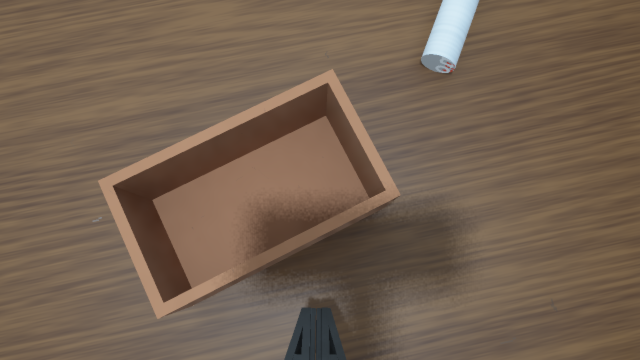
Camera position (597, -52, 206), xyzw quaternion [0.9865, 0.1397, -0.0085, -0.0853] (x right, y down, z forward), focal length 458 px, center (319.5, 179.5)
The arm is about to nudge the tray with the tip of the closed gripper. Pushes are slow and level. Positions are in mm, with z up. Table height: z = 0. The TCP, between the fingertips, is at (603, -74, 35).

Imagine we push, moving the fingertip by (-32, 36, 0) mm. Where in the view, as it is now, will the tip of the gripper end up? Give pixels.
(260, 201)

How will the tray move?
It slides along with almost no turn.

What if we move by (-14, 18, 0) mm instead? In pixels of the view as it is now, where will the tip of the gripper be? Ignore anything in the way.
(292, 262)
